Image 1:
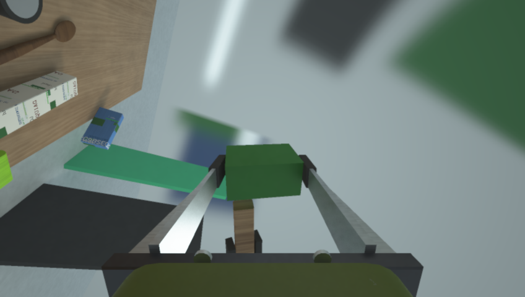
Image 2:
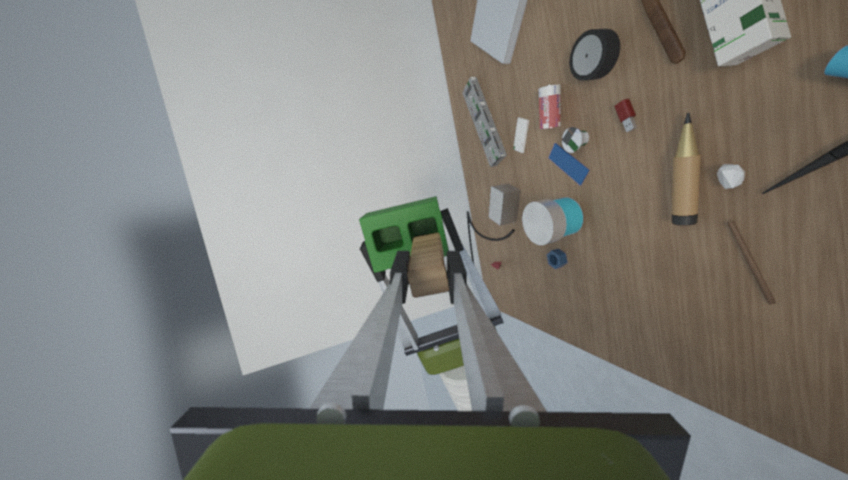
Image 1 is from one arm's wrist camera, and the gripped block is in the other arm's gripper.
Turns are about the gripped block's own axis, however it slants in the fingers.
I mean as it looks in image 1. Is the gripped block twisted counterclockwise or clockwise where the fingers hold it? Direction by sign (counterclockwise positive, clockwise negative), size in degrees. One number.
-12

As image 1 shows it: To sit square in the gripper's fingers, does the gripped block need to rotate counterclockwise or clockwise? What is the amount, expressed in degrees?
counterclockwise, 12 degrees

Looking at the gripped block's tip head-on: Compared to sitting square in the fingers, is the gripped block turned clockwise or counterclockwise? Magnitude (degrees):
clockwise, 12 degrees

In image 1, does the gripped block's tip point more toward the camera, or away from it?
toward

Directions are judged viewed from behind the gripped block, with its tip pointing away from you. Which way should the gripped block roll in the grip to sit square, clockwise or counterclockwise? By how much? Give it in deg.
clockwise, 12 degrees
